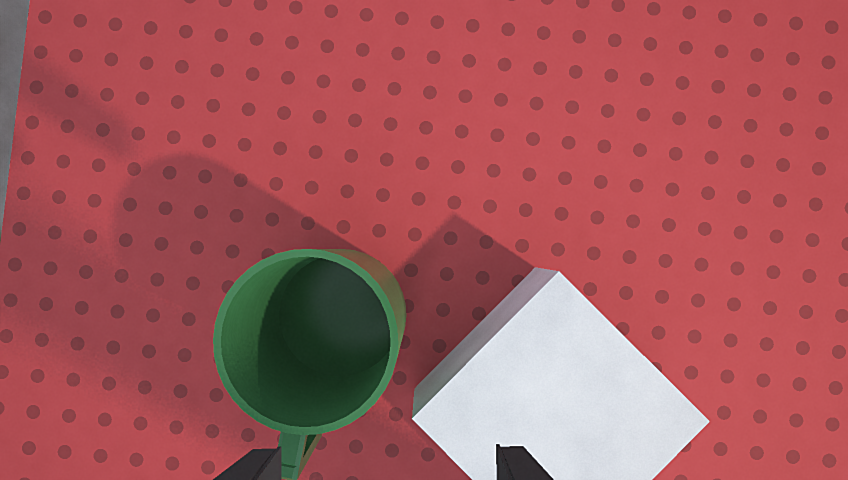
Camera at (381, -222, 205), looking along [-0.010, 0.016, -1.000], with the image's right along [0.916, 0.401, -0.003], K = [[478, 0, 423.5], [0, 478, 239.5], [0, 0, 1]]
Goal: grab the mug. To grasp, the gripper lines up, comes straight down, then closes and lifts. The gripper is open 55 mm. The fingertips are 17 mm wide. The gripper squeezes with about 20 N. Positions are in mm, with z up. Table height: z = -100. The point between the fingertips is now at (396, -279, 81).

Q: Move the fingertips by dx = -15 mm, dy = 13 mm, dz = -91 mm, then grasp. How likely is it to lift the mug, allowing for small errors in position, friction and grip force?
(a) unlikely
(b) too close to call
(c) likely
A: b

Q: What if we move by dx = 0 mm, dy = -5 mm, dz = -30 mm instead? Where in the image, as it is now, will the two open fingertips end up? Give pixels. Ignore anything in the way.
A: (303, 448) and (475, 446)

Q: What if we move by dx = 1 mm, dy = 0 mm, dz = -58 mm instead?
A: (329, 405) and (474, 404)

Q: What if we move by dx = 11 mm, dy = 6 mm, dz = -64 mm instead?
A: (361, 397) and (502, 396)

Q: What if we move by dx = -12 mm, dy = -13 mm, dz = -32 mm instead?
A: (261, 453) and (431, 451)

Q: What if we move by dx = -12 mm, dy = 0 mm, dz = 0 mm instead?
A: (240, 460) and (454, 458)
